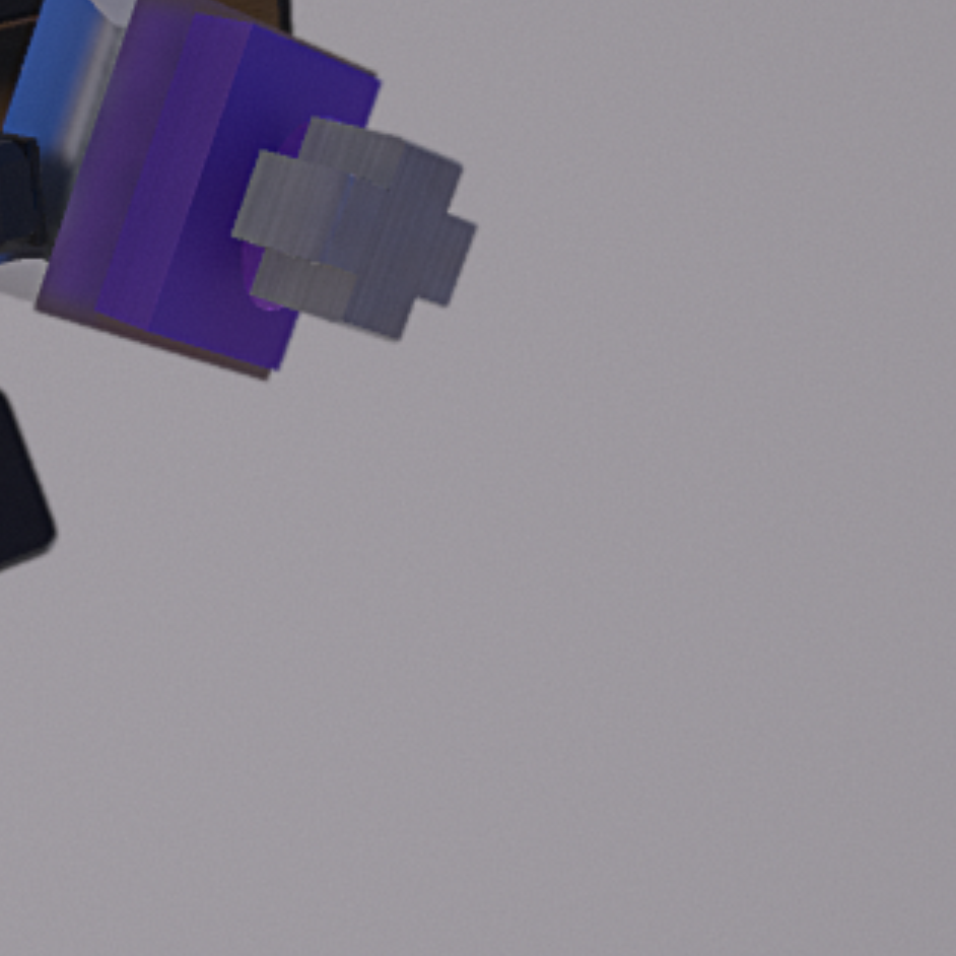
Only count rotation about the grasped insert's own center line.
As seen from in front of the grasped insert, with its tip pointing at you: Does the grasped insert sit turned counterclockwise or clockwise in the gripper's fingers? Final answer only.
clockwise
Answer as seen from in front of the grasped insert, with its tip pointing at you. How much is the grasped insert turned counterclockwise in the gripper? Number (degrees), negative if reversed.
-28
